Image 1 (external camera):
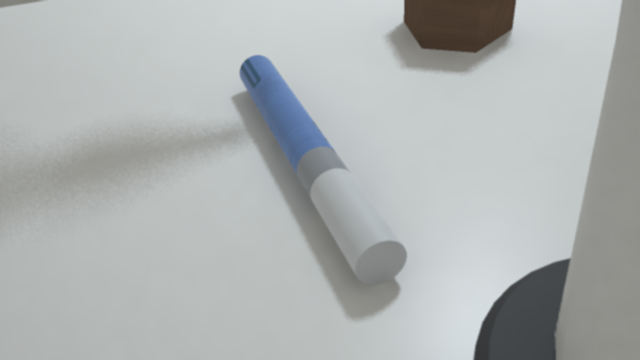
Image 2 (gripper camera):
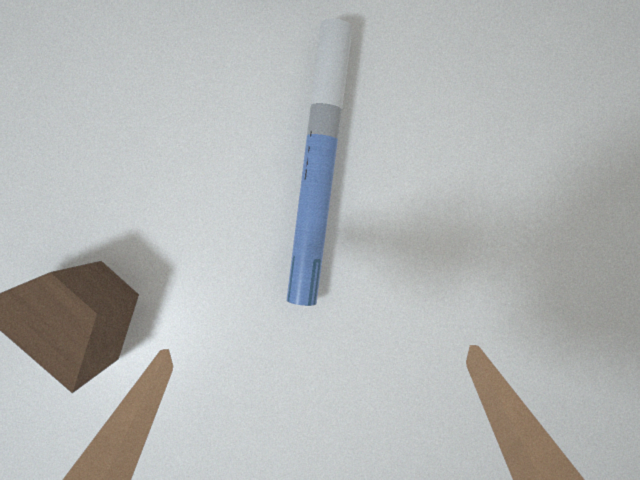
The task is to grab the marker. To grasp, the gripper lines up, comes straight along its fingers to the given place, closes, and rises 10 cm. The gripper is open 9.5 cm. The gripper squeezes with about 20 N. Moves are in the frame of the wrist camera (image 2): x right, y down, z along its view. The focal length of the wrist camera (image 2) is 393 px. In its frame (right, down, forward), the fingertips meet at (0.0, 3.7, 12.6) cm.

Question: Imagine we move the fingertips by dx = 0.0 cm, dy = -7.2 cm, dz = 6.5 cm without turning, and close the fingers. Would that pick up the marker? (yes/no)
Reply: no

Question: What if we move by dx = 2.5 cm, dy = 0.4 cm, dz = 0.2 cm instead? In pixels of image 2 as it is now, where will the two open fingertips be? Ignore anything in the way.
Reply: (250, 367) and (542, 363)

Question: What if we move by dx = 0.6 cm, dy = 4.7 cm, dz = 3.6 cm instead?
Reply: (218, 445) and (449, 442)

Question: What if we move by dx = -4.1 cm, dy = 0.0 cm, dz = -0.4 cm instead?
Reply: (33, 361) and (339, 357)

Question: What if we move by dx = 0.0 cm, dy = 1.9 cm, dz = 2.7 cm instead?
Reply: (197, 385) and (441, 381)
